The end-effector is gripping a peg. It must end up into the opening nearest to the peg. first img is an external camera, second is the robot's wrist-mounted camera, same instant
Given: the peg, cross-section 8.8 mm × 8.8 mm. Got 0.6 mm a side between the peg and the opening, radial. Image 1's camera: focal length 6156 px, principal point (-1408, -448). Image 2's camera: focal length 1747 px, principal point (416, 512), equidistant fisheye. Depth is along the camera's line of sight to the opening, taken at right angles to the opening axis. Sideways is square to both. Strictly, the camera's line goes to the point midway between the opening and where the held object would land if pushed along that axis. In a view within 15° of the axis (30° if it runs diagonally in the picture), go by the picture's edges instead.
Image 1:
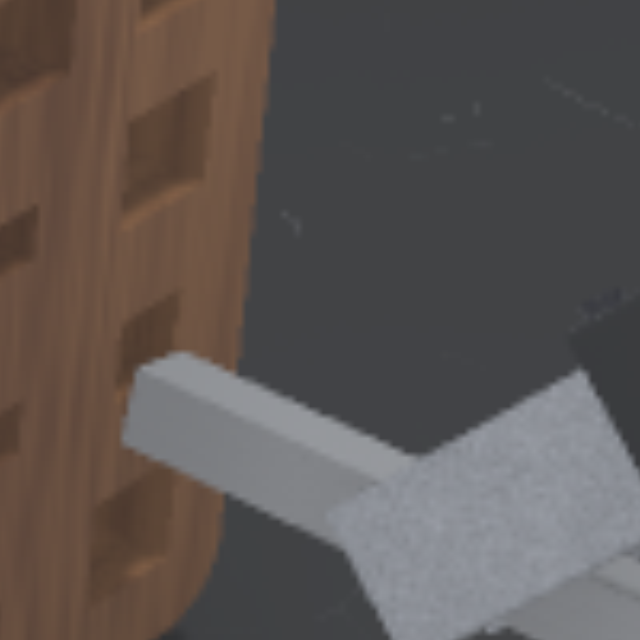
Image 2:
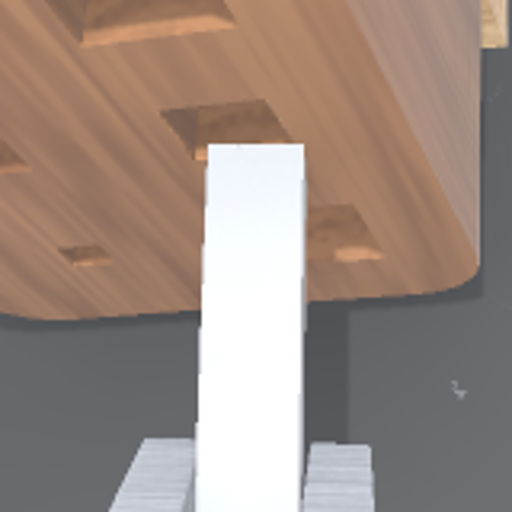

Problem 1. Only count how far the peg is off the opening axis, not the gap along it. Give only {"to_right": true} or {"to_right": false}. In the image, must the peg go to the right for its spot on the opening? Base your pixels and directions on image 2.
{"to_right": false}
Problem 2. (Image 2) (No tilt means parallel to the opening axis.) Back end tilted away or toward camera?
toward
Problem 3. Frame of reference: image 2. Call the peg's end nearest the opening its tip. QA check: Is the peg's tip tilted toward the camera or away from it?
The tip is tilted 3° away from the camera.
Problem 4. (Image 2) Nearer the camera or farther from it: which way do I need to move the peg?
Nearer the camera.
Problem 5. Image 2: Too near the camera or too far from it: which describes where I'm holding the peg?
Too far from it.
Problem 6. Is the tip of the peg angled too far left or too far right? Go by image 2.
Too far left
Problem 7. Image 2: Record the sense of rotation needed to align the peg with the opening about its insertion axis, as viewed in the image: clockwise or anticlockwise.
anticlockwise
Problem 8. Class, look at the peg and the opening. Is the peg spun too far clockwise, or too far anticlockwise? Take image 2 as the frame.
clockwise
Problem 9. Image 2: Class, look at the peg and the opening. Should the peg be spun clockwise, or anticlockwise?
anticlockwise
